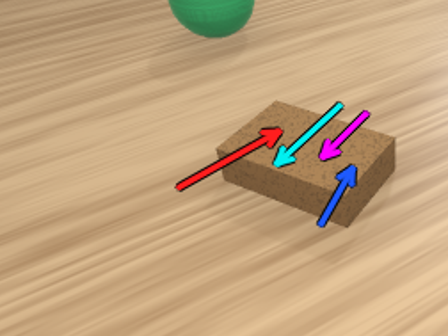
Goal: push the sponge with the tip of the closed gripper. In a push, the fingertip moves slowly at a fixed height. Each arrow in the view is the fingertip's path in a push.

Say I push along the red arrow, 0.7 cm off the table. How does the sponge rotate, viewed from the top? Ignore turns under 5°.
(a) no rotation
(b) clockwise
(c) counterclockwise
b
